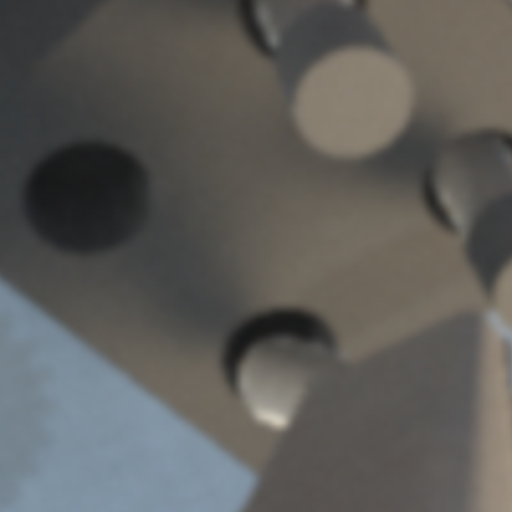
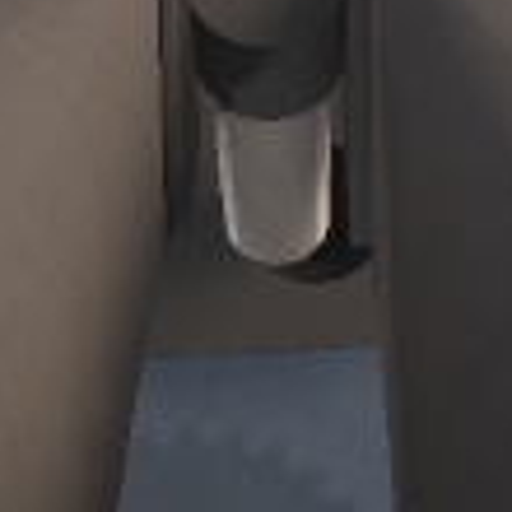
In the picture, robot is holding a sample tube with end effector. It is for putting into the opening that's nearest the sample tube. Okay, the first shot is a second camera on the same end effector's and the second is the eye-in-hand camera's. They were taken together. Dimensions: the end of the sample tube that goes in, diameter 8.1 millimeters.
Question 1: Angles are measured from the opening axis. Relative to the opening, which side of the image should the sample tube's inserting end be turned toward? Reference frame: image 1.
Right
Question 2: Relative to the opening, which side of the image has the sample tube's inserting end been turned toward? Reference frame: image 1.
Left
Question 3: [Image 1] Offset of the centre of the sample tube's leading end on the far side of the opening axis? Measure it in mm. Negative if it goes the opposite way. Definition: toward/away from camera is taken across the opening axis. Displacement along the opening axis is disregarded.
-2.8
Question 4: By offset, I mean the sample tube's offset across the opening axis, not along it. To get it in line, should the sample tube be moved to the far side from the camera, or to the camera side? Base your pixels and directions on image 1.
To the far side from the camera, 2.8 mm.
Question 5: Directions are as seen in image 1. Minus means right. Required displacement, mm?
-1.3 mm
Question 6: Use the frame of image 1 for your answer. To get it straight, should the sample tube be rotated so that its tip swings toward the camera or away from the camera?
Toward the camera
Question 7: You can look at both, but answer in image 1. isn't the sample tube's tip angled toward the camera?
no
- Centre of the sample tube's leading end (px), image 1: (272, 376)
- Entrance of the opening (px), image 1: (280, 357)
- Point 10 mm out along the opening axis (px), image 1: (299, 414)
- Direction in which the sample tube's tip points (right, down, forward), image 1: [-0.63, -0.11, 0.77]
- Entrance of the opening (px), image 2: (315, 213)
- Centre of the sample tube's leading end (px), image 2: (277, 222)
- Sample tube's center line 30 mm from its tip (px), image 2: (268, 31)
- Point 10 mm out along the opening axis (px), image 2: (315, 225)
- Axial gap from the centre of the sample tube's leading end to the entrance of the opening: 6.5 mm
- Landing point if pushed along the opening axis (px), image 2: (278, 214)
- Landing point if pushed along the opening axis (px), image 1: (260, 340)
